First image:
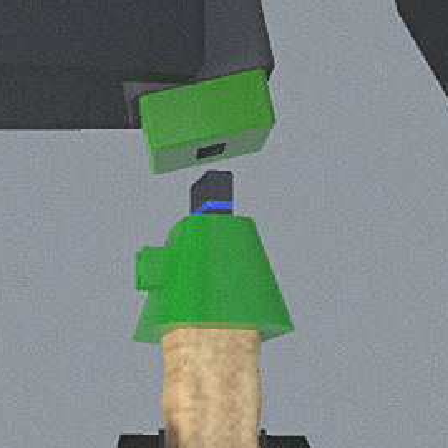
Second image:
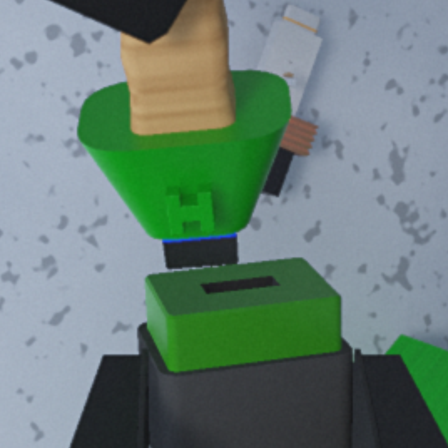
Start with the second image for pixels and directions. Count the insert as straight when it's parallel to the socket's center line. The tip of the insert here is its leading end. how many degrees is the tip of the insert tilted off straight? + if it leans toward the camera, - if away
-14°
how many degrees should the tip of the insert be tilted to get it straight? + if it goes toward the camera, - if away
+14°
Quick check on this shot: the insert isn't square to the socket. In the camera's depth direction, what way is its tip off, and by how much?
Away from the camera, 14°
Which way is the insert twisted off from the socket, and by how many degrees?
Clockwise, 14°
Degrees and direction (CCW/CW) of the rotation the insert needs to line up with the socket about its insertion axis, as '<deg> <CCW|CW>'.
14 CCW
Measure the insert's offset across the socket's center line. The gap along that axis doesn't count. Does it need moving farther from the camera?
Yes.
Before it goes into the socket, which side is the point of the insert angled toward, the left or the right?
It's angled toward the right.
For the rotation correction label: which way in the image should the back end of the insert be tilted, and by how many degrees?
Right, 4°
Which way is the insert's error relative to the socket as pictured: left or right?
Left
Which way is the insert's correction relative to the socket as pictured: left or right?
Right
